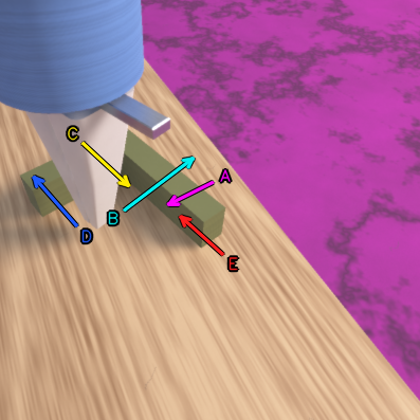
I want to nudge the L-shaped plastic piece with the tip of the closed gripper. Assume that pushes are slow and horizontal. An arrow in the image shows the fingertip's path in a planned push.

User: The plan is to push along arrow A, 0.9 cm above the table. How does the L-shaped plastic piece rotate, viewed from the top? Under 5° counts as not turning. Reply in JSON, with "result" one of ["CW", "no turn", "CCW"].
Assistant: {"result": "CW"}
